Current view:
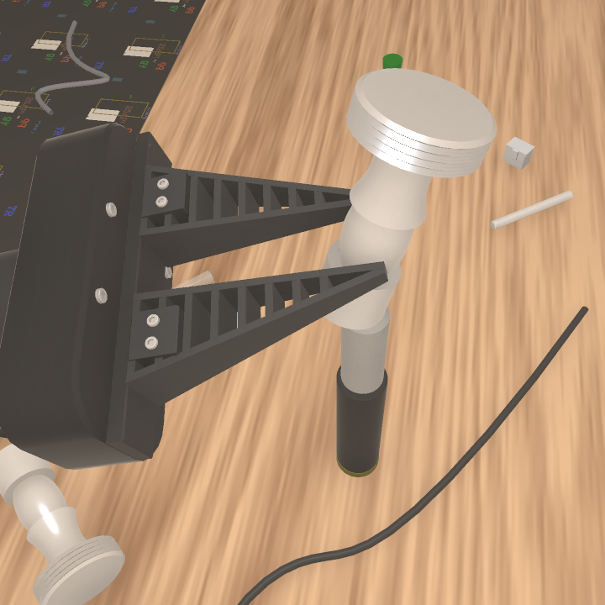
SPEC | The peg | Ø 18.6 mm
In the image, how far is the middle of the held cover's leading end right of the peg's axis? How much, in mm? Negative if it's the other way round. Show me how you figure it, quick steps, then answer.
Bottom at (348, 303), peg at (365, 311)
Gap along the axis ≈ 11.1 mm
Pushed straight on, it lands at (348, 320)
Its miss has a component of 17.2 px left
Scale that way ≈ 2.66 px/mm
Offset = 17.2 / 2.66 = 6.5 mm
=> -6.5
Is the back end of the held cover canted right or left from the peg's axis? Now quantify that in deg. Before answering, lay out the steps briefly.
Bottom at (348, 303)
50 mm back along its center line: (392, 192)
If it were straight, that would be at (350, 205)
The difference has a component of 41.5 px right
At about 3.28 px/mm, that's 41.5 / 3.28 = 12.7 mm
Its back end leans asin(12.7 / 50) = 15° that way, so its bottom points left
=> right, 15 deg
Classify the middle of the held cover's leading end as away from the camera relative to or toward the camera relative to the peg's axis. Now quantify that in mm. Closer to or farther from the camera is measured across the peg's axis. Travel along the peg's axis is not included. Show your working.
Bottom at (348, 303), peg at (365, 311)
Gap along the axis ≈ 11.1 mm
Pushed straight on, it lands at (348, 320)
Its miss has a component of 10.3 px toward the camera
Scale that way ≈ 2.17 px/mm
Offset = 10.3 / 2.17 = 4.7 mm
=> toward, 4.7 mm
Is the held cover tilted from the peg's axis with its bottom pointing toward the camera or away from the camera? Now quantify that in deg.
toward, 10 deg
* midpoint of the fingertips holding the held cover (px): (381, 235)
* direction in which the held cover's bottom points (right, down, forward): [-0.22, 0.69, 0.69]
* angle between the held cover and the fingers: 119 deg
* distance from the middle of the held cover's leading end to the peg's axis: 8.0 mm
